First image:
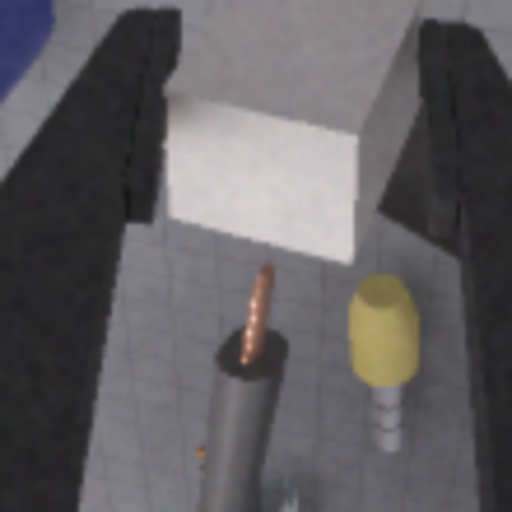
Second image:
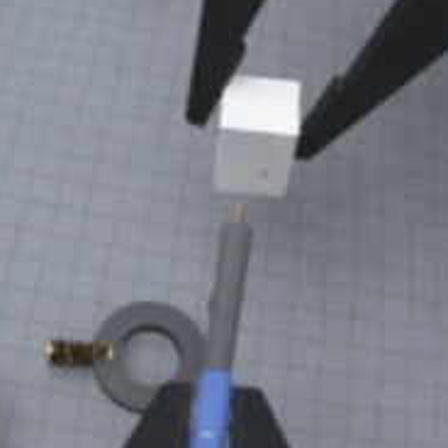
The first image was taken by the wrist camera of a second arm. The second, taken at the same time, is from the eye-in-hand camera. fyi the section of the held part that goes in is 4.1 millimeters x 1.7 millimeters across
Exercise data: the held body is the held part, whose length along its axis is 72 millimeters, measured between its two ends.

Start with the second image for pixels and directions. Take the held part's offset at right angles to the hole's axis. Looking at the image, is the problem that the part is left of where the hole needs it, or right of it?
It's left of it.
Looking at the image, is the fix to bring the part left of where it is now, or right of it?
The fix is to bring it right.
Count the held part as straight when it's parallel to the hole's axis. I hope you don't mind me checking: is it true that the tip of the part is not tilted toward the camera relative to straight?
Yes
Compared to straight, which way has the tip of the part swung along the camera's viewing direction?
Away from the camera
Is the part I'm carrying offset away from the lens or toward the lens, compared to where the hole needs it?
It's offset toward the lens.
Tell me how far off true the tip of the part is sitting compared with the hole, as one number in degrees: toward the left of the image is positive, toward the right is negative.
-2°
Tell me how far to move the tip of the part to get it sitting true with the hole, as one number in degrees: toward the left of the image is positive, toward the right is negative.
2°
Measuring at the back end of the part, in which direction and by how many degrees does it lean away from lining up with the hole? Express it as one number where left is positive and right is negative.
+2°
